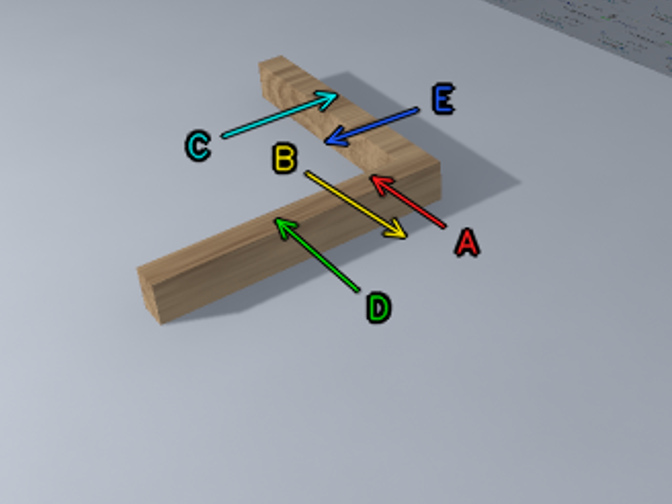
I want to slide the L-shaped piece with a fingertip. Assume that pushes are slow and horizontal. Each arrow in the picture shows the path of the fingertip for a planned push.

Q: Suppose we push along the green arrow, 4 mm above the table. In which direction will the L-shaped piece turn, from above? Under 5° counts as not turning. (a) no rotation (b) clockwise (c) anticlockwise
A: b
